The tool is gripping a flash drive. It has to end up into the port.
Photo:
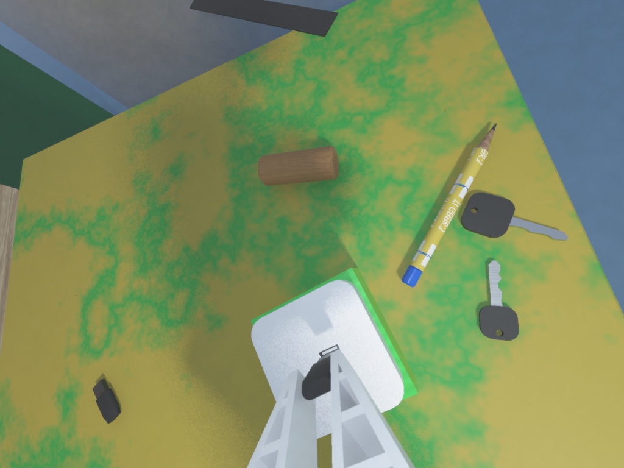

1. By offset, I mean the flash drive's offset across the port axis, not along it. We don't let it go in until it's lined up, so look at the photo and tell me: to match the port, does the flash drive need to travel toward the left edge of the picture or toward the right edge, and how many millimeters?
Toward the left edge, 4.0 mm
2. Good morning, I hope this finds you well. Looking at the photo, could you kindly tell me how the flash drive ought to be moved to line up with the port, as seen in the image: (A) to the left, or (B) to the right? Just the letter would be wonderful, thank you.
A
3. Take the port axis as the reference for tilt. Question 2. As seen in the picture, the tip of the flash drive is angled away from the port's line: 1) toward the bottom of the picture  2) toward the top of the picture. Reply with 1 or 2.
2
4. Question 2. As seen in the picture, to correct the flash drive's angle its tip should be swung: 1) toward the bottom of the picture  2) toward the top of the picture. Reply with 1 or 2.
1
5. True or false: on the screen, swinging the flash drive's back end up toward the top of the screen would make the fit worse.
False
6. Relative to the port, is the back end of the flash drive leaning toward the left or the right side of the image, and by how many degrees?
Toward the right side, 3 degrees
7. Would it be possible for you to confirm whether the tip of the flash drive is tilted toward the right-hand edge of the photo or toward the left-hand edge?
It is tilted toward the left-hand edge.
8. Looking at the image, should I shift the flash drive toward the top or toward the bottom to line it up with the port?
Shift it toward the bottom of the image.
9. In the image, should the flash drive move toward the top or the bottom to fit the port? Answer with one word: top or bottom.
bottom
